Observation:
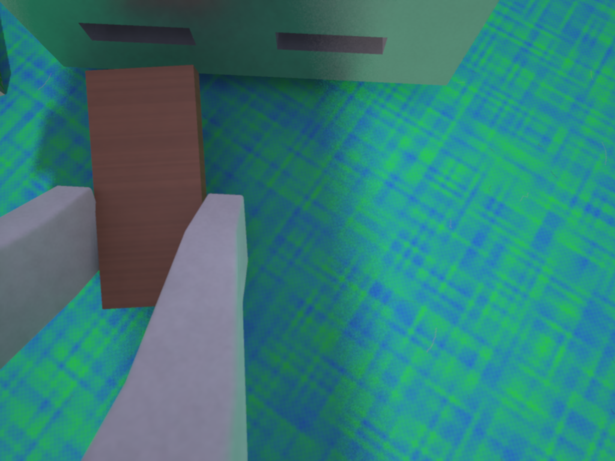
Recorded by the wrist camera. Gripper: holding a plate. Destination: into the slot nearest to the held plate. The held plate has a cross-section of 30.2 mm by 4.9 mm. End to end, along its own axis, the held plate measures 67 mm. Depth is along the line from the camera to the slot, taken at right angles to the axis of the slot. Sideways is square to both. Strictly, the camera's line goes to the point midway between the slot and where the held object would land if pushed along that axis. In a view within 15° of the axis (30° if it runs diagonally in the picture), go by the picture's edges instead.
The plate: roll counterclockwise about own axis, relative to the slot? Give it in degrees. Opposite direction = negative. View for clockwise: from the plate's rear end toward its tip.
0
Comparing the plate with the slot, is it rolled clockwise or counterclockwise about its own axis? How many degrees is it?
0°
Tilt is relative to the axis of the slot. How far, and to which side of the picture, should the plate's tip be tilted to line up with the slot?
13° to the right
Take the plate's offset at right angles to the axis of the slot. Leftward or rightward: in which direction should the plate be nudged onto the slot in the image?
Leftward
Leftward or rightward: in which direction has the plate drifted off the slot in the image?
Rightward
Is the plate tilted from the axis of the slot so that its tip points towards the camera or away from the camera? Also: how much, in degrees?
Towards, 9°
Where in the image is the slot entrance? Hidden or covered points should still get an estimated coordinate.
(139, 34)
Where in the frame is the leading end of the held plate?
(143, 71)
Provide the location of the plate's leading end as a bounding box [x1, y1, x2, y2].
[85, 64, 198, 77]
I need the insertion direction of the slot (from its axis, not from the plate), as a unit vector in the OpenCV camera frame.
[0.05, -0.97, 0.23]
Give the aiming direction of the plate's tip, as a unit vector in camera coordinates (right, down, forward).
[-0.06, -1.00, -0.02]
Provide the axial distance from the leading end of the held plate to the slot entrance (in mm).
12.0 mm
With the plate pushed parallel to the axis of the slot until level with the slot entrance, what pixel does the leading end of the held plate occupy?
(150, 36)
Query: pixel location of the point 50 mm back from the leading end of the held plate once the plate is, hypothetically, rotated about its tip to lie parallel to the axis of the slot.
(110, 241)
